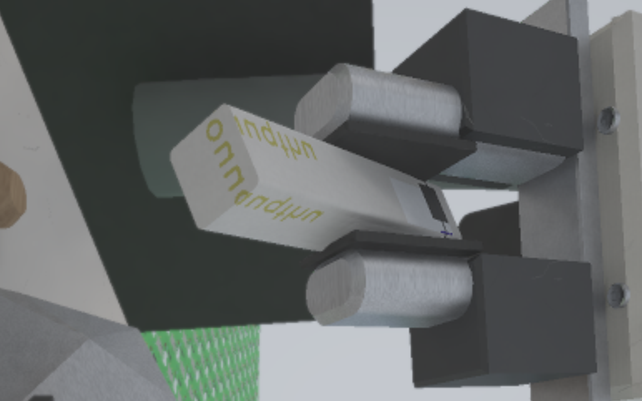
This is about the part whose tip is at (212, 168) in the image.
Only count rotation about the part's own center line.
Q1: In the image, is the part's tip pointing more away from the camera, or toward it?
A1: toward
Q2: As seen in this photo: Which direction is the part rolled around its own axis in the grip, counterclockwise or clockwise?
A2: counterclockwise
